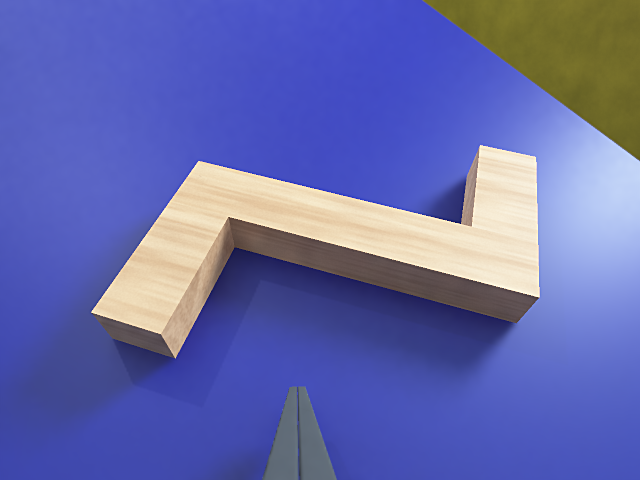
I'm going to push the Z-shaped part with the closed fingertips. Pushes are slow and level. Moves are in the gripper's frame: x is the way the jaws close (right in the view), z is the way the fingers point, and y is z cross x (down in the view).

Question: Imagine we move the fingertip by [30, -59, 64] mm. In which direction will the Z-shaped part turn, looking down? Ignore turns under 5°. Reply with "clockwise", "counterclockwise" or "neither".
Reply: neither
